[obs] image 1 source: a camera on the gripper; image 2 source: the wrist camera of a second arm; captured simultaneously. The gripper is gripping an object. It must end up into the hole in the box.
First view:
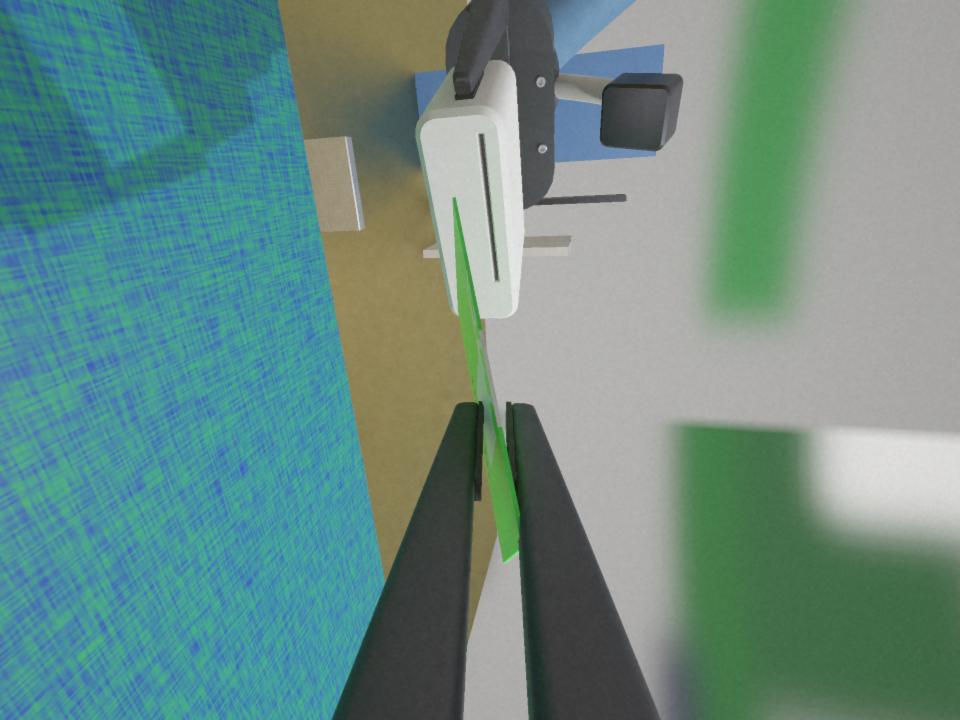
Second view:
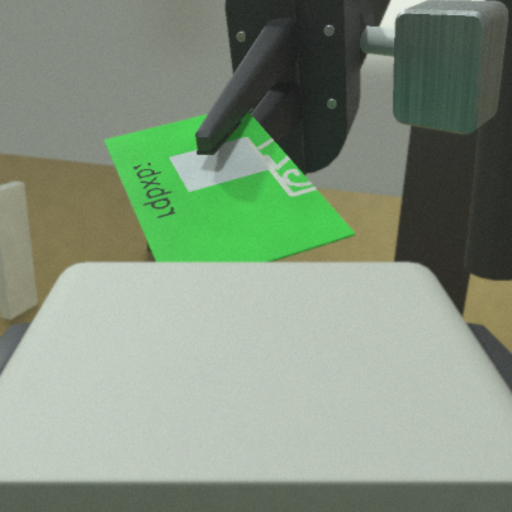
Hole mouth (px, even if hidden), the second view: (275, 289)
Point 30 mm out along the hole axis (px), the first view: (479, 262)
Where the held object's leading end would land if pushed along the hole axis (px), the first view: (468, 219)
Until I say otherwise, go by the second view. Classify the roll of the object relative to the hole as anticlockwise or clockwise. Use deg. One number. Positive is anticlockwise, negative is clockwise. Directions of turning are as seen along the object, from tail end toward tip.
-7
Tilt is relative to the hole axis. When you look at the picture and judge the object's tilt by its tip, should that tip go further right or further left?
The tip should go further left.
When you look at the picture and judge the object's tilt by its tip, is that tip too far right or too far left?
The tip is too far right.
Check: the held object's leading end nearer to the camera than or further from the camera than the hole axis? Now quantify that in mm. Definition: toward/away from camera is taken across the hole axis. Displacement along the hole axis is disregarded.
Further, 7.4 mm
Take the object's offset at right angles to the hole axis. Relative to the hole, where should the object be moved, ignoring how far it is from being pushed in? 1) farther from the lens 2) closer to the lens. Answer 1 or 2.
2
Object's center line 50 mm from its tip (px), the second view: (206, 170)
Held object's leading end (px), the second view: (266, 263)
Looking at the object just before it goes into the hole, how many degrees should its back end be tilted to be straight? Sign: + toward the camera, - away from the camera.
-17°
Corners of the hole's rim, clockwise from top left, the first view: (477, 136), (483, 136), (498, 279), (494, 279)
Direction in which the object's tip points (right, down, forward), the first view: [-0.17, -0.88, 0.44]
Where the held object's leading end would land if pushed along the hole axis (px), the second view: (271, 318)
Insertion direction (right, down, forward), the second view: [0.00, 0.44, -0.90]
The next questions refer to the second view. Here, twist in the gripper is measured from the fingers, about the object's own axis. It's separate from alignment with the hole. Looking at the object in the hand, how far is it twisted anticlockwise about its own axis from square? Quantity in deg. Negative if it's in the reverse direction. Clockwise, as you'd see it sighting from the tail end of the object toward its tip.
-1
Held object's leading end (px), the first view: (456, 262)
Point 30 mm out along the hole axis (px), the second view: (269, 235)
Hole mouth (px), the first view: (489, 216)
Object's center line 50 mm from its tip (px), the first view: (484, 412)
